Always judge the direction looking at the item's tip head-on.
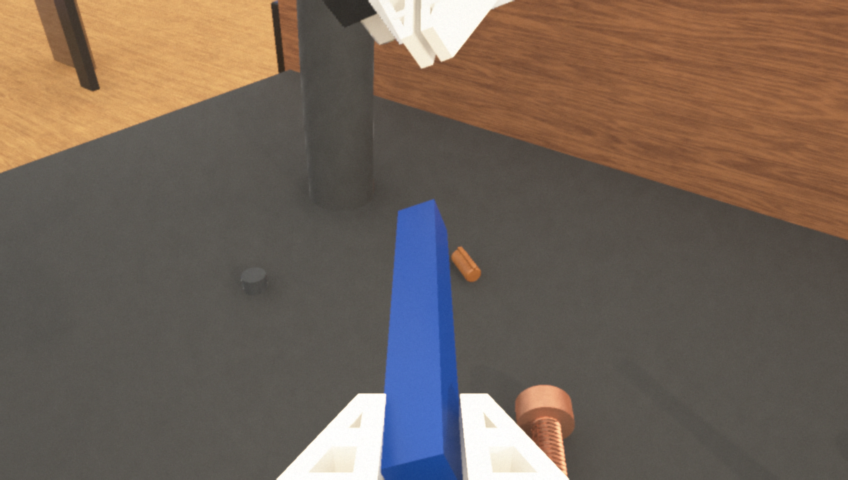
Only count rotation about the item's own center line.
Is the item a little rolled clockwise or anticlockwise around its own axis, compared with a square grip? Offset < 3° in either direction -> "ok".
Clockwise
